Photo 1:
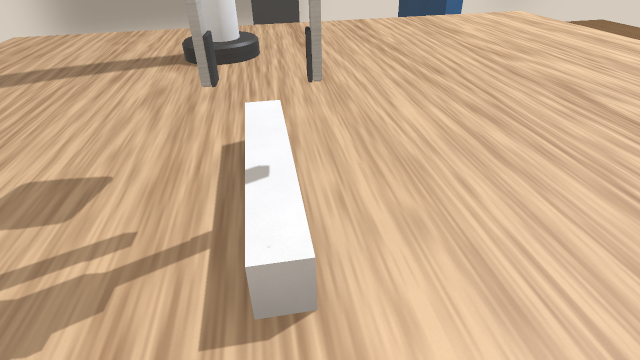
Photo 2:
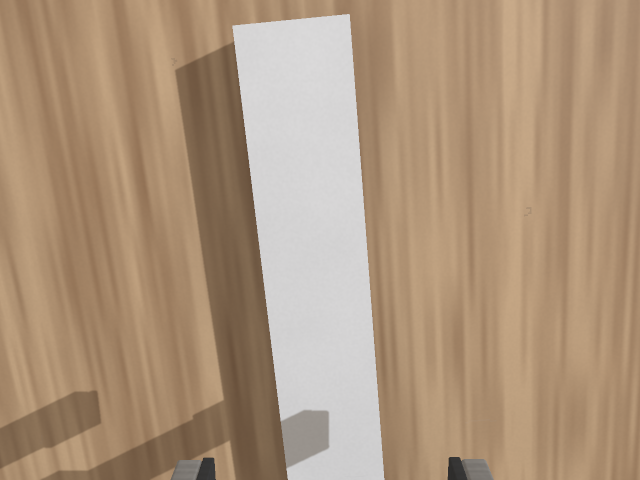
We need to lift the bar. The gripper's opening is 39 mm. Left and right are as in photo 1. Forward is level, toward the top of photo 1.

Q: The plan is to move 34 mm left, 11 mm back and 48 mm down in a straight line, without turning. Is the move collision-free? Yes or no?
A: No
